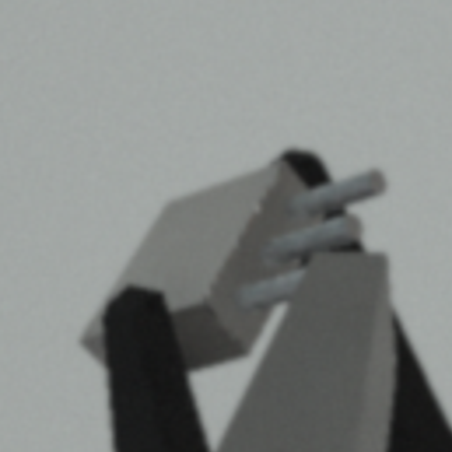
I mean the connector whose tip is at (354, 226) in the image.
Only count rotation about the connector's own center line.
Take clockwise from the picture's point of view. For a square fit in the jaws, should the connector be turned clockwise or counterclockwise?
clockwise
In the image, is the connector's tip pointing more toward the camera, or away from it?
toward
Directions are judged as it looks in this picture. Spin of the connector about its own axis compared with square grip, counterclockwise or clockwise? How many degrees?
counterclockwise, 12°
